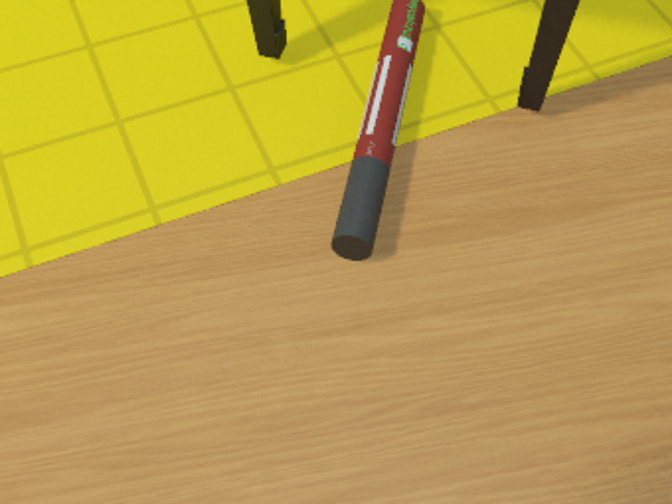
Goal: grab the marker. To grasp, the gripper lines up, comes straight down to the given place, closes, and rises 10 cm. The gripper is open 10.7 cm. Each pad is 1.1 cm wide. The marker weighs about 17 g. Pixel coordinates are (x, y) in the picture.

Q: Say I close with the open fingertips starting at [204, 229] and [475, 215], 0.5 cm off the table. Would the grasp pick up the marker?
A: Yes
